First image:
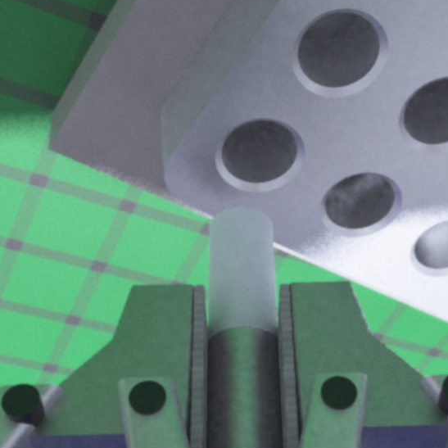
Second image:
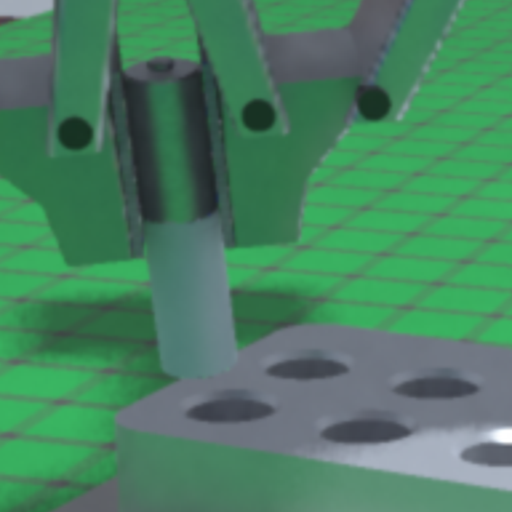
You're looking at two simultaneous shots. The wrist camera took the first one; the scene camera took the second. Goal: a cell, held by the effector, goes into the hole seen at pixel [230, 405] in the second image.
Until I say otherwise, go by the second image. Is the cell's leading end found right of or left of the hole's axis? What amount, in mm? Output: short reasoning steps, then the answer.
Leading end at (199, 364), hole at (230, 405)
Gap along the axis ≈ 8.9 mm
Pushed straight in, it lands at (202, 423)
Its miss has a component of 28.7 px left
Scale that way ≈ 7.13 px/mm
Offset = 28.7 / 7.13 = 4.0 mm
=> Left, 4.0 mm
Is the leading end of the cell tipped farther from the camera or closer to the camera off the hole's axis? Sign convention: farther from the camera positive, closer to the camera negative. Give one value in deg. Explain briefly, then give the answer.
If it were straight, the cell would be seen about 72° from end-on
It's seen about 65° from end-on
Its tail end leans 72 - 65 = 7° closer to the camera, so its leading end points farther from the camera
=> 7
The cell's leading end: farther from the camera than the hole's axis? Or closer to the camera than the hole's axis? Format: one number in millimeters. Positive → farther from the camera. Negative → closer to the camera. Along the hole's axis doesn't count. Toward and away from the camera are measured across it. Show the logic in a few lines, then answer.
The second image: leading end at (199, 364), hole at (230, 405)
The first image: leading end at (240, 226), hole at (260, 156)
Let g be the gap along the axis, d the offset away from the second image's camera, and s the offset to the right in the second image
s ≈ -4.0 mm
In the second image it looks 6.0 mm out along the axis: 0.95 g + 0.32 d = 6.0
In the first image it looks 10.7 mm out along the axis: 0.6 g - 0.79 d + 0.14 s = 10.7
Solving: g = 8.9 mm, d = -7.5 mm
=> -7.5
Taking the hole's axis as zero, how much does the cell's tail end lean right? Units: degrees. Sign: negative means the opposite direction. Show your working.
Leading end at (199, 364)
30 mm back along its center line: (174, 166)
If it were straight, that would be at (191, 157)
The difference has a component of 17.9 px left
At about 7.53 px/mm, that's 17.9 / 7.53 = 2.4 mm
Its tail end leans asin(2.4 / 30) = 5° that way, so its leading end points right
=> -5
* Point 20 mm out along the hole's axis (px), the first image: (275, 235)
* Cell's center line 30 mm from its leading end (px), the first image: (243, 383)
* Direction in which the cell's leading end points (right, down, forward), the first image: [-0.05, -0.79, 0.62]
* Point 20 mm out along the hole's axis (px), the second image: (225, 273)
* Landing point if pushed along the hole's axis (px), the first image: (236, 193)
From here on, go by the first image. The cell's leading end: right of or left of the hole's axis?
Left
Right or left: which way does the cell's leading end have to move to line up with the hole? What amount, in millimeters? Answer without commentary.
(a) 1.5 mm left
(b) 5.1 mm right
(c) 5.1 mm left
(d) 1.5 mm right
b
